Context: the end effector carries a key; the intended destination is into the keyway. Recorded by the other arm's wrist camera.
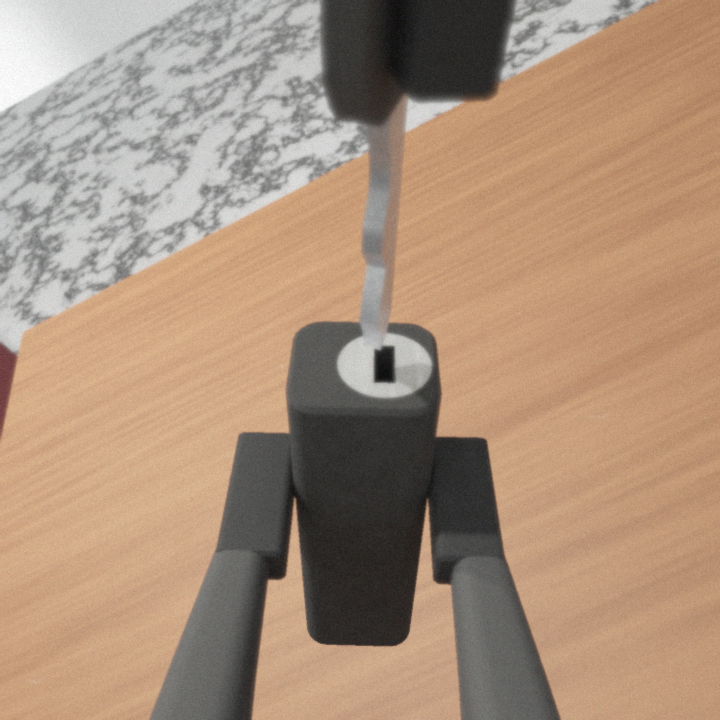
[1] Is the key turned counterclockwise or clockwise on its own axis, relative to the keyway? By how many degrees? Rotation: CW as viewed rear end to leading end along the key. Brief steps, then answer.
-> Across its leading end, its midline runs from (365, 340) to (382, 344)
Matched to the keyway, that would run from (365, 342) to (382, 342)
So it's rolled about 17° clockwise
So: Clockwise, 17°
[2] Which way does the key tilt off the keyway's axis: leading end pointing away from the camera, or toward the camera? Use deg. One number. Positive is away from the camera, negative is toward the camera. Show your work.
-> If it were straight, the key would be seen about 49° from end-on
It's seen about 46° from end-on
Its rear end leans 49 - 46 = 3° toward the camera, so its leading end points away from the camera
So: 3
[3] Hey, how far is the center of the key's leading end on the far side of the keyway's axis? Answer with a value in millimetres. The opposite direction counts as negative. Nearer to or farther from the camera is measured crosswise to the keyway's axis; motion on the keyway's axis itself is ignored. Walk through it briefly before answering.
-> Leading end at (374, 342), keyway at (384, 364)
Gap along the axis ≈ 4.3 mm
Pushed straight in, it lands at (373, 366)
Its miss has a component of 3.1 px toward the camera
Scale that way ≈ 5.03 px/mm
Offset = 3.1 / 5.03 = 0.6 mm
So: -0.6
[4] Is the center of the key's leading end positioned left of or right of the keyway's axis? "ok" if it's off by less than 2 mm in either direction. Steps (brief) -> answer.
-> Leading end at (374, 342), keyway at (384, 364)
Gap along the axis ≈ 4.3 mm
Pushed straight in, it lands at (373, 366)
Its miss has a component of 11.1 px left
Scale that way ≈ 7.36 px/mm
Offset = 11.1 / 7.36 = 1.5 mm
So: ok
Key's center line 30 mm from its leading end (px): (386, 125)
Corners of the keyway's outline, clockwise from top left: (373, 345), (394, 346), (395, 383), (373, 383)
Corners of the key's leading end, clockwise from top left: (368, 335), (384, 339), (380, 349), (363, 345)
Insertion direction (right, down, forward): [-0.01, 0.74, 0.67]
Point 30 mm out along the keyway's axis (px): (394, 156)
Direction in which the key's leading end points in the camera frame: [-0.02, 0.70, 0.71]
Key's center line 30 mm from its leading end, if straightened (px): (382, 118)
